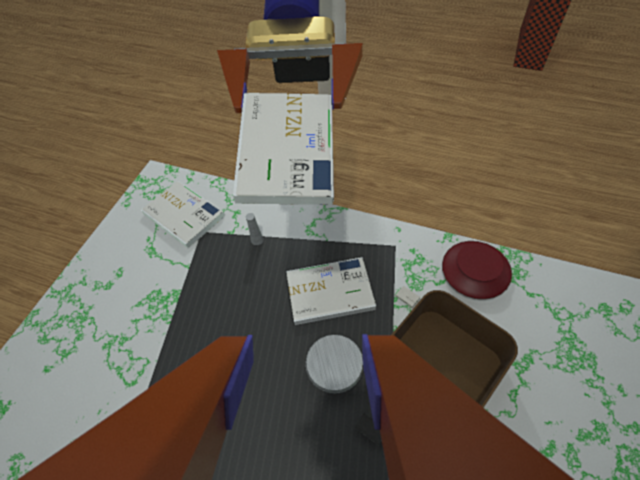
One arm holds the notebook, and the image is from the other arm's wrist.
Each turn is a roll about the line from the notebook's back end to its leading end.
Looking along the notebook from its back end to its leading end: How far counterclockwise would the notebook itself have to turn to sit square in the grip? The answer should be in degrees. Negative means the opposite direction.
-5
